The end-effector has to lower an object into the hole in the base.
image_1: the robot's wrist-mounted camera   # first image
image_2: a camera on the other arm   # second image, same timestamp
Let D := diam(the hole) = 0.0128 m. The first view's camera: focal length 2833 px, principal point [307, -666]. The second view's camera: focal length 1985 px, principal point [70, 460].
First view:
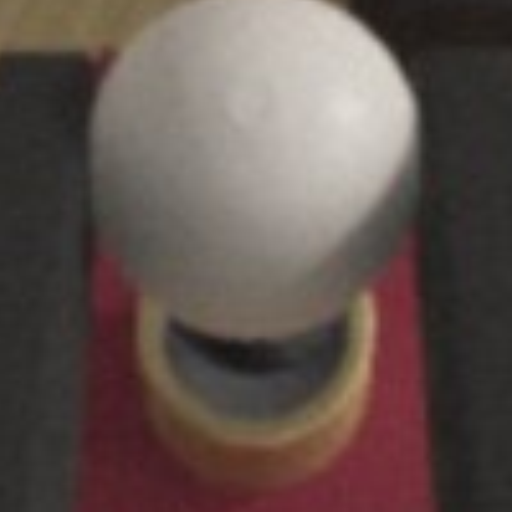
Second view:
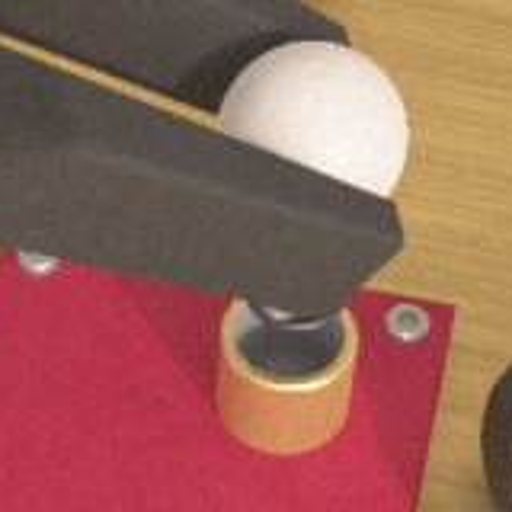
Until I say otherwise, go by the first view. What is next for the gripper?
It's lined up and straight, so slide it straight in.
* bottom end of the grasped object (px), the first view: [255, 284]
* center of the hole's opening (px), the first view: [255, 321]
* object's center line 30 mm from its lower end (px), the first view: [254, 127]
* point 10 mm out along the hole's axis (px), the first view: [254, 276]
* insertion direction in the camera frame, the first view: [-0.01, 0.57, 0.82]
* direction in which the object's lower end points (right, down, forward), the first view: [-0.01, 0.57, 0.82]
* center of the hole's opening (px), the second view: [289, 333]
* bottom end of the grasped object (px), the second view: [295, 291]
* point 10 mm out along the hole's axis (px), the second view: [294, 277]
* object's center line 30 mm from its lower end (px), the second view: [314, 99]
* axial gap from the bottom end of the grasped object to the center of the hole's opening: 7.4 mm
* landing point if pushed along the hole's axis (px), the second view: [291, 332]
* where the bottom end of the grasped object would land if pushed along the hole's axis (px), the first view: [255, 317]
